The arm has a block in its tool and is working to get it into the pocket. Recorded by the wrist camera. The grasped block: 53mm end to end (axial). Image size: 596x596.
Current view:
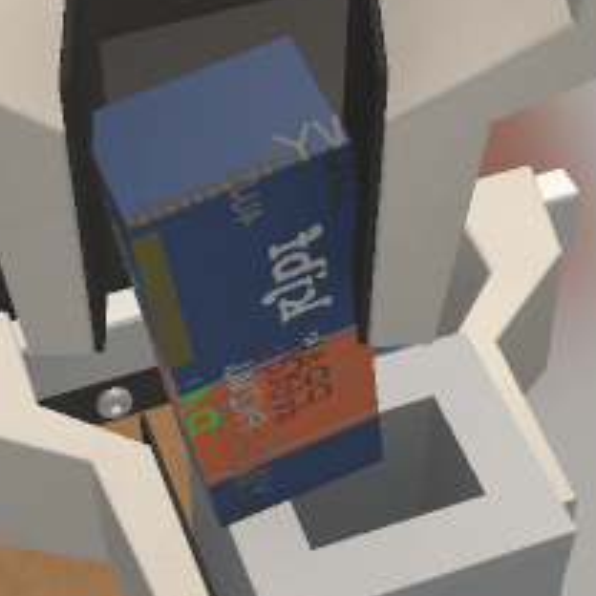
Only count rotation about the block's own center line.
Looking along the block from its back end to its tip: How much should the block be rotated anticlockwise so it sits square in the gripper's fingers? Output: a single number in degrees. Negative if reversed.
-20.4
